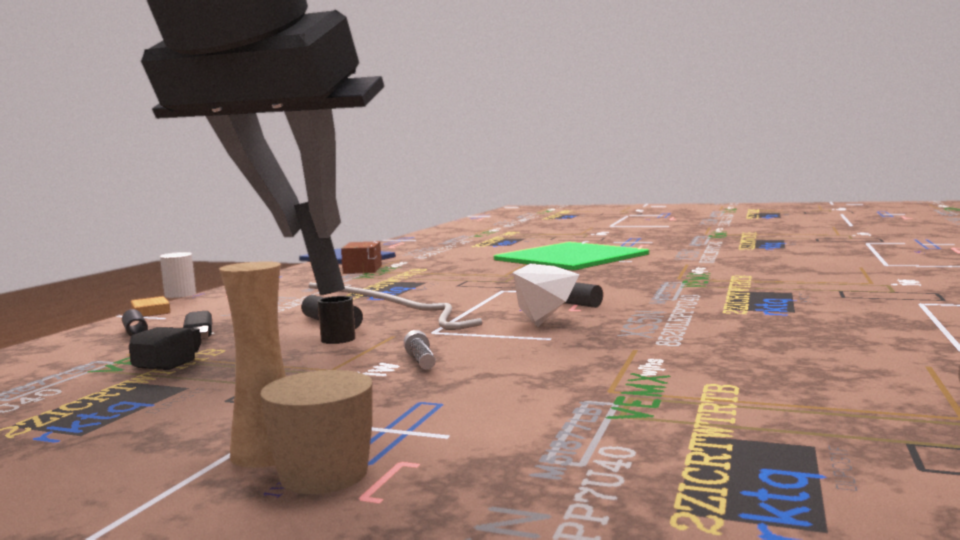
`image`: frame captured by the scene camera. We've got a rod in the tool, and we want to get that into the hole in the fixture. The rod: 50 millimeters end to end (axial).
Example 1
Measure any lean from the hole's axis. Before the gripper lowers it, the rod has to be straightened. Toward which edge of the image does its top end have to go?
Right

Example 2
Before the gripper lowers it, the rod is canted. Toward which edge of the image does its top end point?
Left

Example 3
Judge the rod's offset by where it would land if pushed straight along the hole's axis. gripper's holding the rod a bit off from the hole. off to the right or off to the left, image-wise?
to the left

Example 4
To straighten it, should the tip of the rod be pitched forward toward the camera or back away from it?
The tip should be pitched back away from the camera.

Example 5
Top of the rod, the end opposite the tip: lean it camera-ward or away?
Camera-ward
